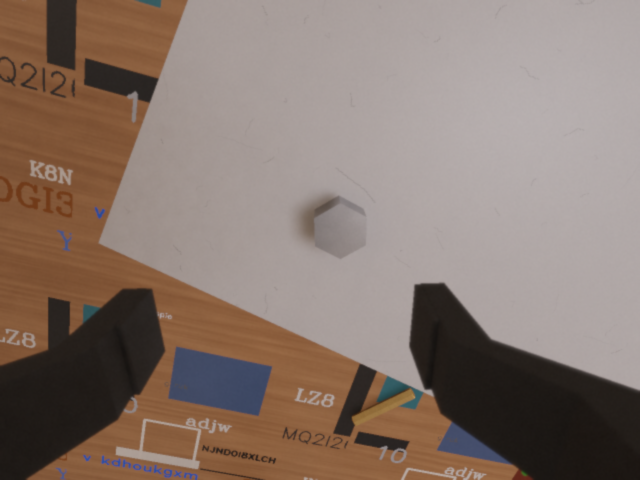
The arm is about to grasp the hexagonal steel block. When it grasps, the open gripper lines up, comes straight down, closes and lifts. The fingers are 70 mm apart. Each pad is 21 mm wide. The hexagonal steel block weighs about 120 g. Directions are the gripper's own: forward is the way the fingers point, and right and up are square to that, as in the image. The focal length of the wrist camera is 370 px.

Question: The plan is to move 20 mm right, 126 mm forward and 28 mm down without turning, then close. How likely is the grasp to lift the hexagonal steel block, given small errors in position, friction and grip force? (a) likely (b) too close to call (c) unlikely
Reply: a

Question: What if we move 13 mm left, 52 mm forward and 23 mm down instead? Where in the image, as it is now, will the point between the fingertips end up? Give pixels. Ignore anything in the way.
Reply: [266, 295]

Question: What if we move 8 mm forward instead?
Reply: [287, 303]

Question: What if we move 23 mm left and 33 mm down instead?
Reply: [216, 409]

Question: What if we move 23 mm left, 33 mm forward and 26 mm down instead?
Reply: [237, 326]

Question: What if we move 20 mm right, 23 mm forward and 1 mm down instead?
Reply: [350, 280]

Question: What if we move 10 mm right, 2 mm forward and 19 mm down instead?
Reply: [322, 366]

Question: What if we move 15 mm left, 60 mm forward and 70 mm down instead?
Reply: [273, 369]

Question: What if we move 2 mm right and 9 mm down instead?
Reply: [293, 343]
